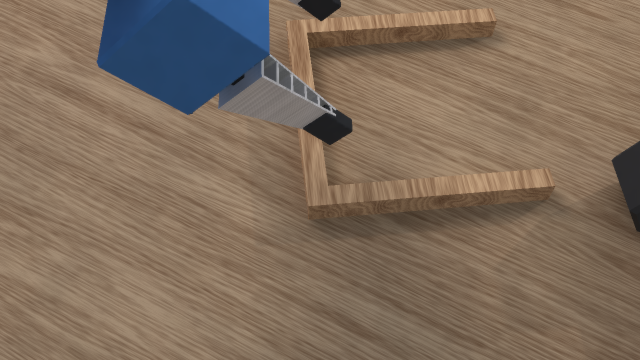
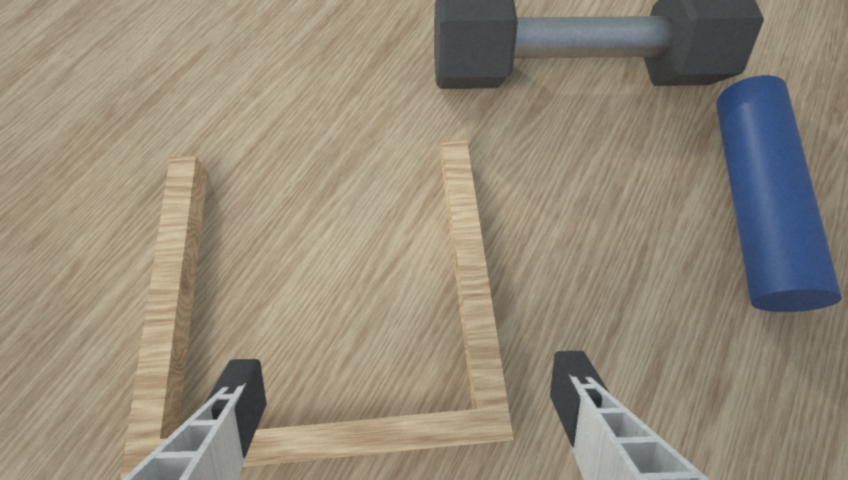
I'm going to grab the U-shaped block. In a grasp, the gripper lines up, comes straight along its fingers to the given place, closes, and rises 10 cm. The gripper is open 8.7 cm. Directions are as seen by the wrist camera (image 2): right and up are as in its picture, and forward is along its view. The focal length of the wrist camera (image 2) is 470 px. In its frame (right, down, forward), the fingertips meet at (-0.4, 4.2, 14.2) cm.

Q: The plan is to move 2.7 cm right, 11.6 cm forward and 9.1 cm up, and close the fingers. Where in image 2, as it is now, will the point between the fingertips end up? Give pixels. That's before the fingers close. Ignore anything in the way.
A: (464, 149)

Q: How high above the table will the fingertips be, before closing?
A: 2.8 cm

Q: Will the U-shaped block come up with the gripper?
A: No.
